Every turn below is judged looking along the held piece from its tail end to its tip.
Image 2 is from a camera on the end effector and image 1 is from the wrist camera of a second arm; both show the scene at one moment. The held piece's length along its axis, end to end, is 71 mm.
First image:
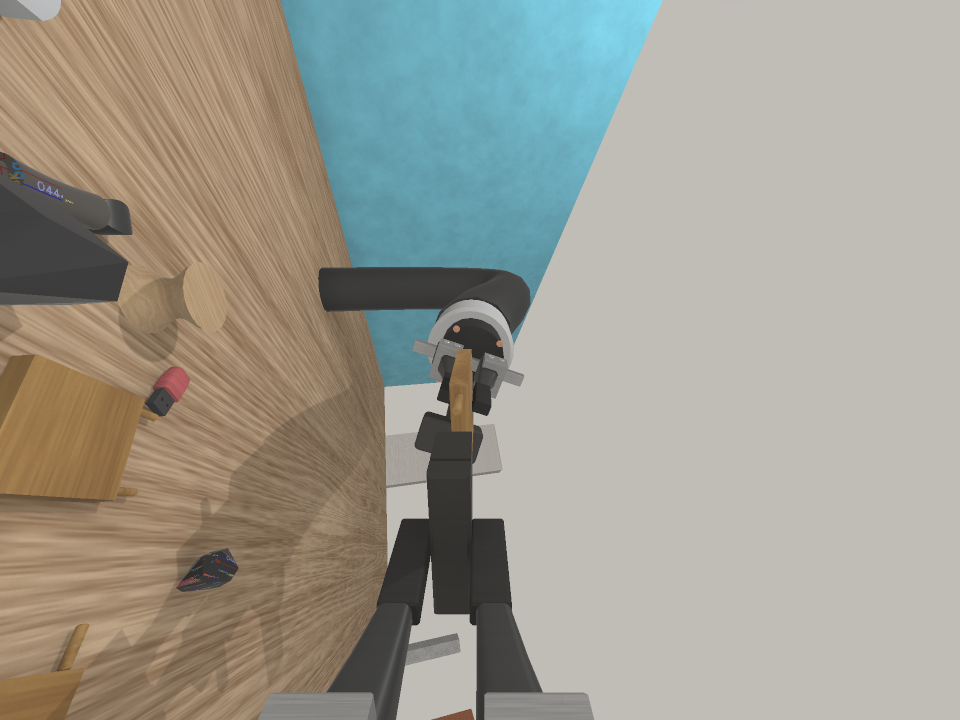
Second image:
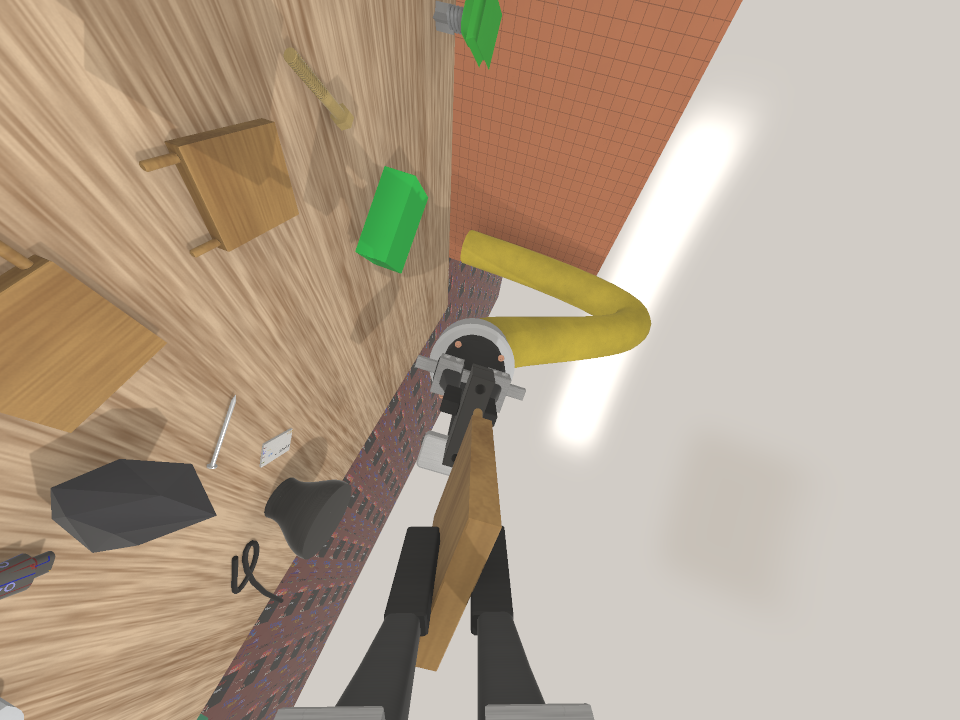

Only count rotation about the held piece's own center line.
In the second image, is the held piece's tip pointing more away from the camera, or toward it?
Away
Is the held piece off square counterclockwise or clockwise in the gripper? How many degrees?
Clockwise, 20°
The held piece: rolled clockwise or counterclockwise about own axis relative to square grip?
Clockwise
